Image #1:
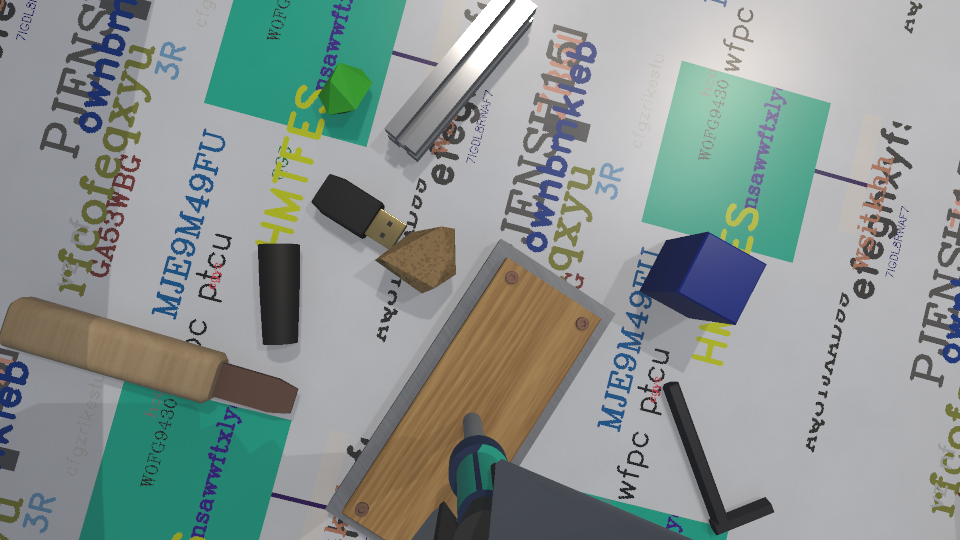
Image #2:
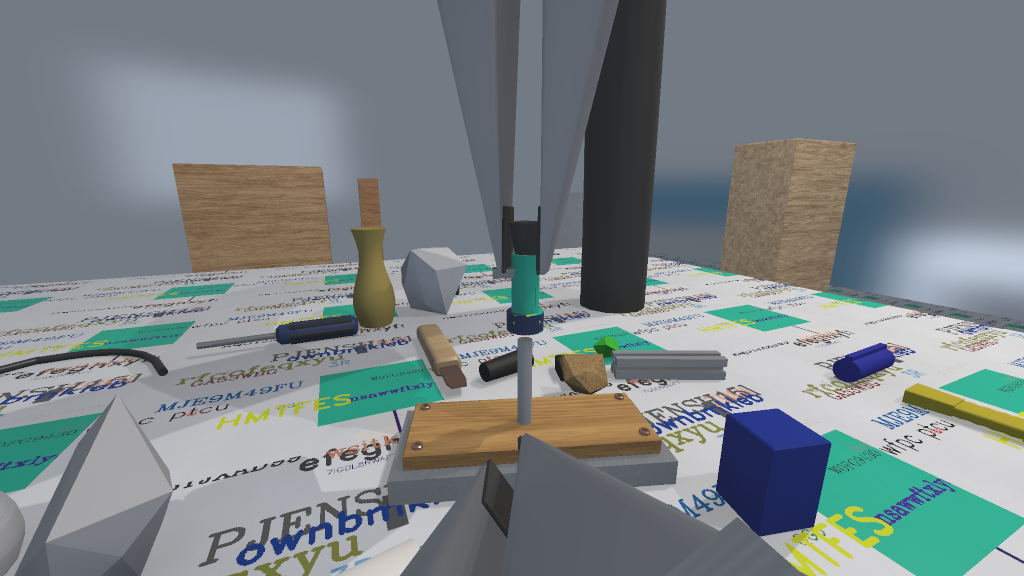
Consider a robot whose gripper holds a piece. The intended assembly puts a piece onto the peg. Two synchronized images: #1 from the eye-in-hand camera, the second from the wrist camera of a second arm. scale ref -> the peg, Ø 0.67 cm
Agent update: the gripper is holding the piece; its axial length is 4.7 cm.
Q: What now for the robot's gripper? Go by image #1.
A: It's lined up and straight, so guide it straight on.
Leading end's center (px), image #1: [478, 464]
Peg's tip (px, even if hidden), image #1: [477, 458]
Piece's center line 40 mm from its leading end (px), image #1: [487, 530]
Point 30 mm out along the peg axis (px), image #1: [482, 500]
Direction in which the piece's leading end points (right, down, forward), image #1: [-0.05, 0.03, 1.00]
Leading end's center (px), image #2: [525, 329]
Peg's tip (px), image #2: [525, 339]
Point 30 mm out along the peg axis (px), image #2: [525, 274]
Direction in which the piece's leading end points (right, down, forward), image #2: [0.00, 0.97, 0.23]
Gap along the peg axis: 4.9 mm
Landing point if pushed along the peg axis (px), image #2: [524, 339]
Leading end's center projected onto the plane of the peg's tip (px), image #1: [477, 458]

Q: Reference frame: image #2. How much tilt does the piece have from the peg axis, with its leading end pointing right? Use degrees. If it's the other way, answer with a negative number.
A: 0
